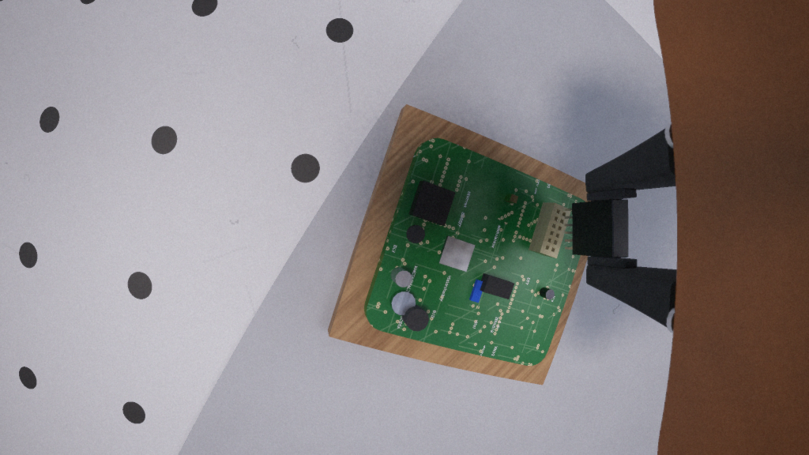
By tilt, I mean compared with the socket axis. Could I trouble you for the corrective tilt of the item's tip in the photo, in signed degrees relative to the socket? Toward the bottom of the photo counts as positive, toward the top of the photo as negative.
-3.5°
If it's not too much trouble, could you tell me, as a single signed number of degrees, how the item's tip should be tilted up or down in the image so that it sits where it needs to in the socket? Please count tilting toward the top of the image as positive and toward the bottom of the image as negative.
+3.5°
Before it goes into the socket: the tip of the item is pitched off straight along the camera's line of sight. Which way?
Away from the lens
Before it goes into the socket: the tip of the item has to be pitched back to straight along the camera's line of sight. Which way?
Toward the lens
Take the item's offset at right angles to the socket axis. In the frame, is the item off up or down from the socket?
up
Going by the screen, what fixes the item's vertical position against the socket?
Bring it lower
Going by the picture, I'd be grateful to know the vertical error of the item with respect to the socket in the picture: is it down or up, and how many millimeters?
Up, 1 mm
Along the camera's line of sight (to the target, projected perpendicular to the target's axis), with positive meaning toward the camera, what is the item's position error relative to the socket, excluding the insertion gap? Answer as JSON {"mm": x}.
{"mm": -3}
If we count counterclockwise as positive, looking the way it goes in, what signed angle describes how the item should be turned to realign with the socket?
-18.6°
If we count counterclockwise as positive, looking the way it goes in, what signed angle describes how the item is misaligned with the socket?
18.6°
